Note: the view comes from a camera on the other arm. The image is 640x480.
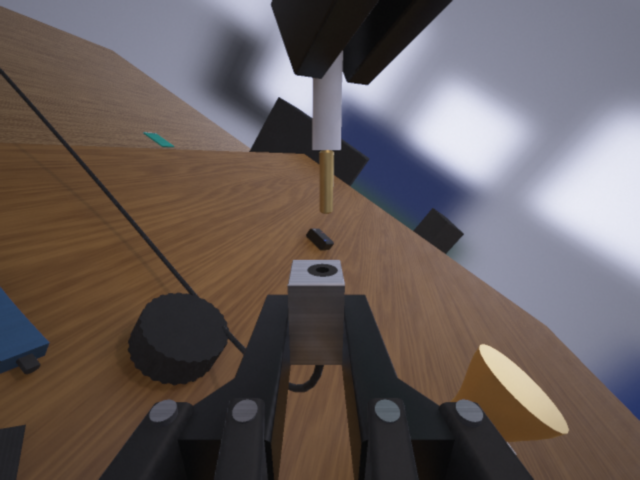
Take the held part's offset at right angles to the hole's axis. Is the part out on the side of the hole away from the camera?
Yes

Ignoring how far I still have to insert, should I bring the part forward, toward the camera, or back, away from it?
I should bring it forward.

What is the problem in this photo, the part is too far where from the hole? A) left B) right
B
